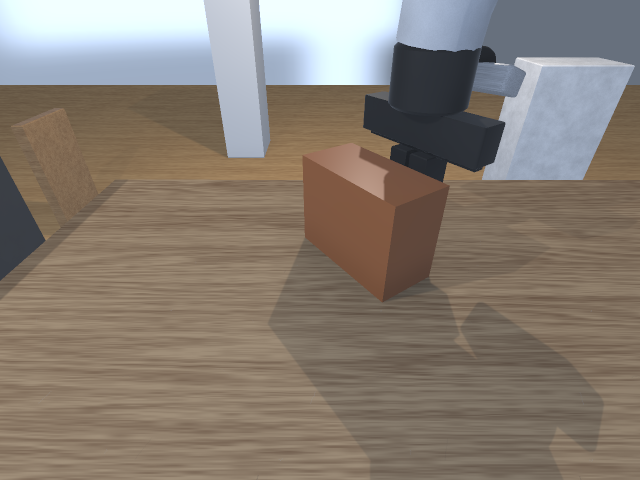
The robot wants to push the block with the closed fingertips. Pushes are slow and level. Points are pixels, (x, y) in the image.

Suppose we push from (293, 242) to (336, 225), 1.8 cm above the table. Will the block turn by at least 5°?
Yes.
